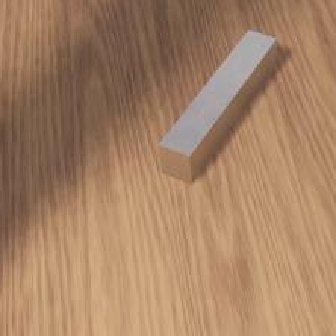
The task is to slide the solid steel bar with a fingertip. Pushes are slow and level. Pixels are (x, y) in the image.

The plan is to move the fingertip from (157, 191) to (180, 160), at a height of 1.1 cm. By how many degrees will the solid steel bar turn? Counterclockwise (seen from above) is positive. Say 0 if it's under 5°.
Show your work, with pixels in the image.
In the image, it goes mostly up.
The center of mass is at (221, 103).
The push's line passes through the center of mass.
Pushing up, through the center of mass, slides it with almost no turn.
Answer: 0
